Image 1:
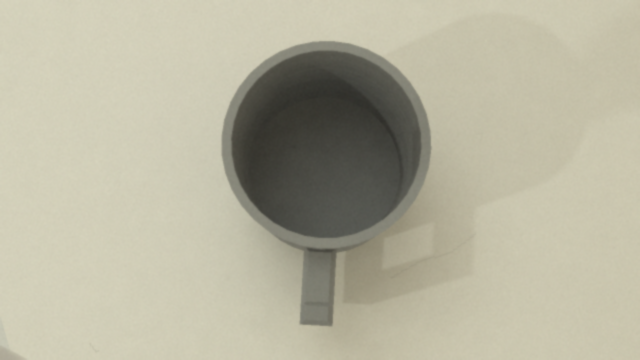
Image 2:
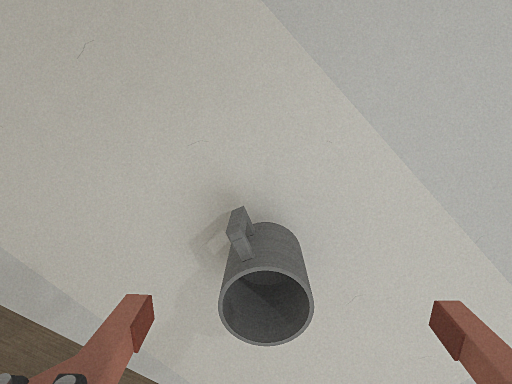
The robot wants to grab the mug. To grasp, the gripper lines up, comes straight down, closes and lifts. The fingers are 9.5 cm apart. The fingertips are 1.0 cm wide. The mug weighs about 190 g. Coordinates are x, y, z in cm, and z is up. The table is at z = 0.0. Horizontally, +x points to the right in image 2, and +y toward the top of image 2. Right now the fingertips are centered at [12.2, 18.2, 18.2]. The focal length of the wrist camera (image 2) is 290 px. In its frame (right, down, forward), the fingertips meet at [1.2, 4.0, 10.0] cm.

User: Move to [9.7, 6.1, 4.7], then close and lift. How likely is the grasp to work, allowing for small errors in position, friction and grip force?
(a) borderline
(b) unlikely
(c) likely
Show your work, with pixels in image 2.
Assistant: Open fingertips: [194, 313] and [297, 315]
Their height above the table: 4.7 cm
Way in: clear.
The fingers overlap it by 3.3 cm from their tips.
They only catch its edge, so the first finger pushes it aside.
Answer: b

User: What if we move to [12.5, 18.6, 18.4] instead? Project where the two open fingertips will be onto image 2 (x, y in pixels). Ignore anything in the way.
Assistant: [159, 301] and [446, 307]

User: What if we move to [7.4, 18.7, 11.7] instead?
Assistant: [109, 217] and [279, 219]

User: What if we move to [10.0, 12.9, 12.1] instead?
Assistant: [163, 308] and [320, 311]

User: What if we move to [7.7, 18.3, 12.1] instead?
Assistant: [113, 226] and [286, 229]
